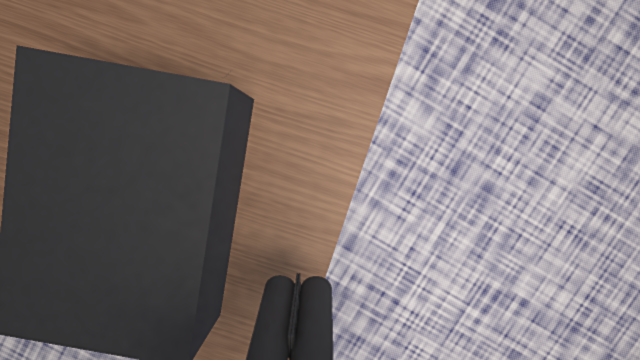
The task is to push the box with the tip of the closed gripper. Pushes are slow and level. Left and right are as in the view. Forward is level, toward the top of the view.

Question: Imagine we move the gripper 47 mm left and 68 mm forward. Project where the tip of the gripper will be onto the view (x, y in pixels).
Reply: (180, 123)

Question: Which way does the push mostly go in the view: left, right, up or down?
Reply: up

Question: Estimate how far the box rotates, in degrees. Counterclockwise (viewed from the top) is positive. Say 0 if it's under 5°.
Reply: 29

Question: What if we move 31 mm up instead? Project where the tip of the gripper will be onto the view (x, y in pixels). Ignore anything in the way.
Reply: (291, 326)
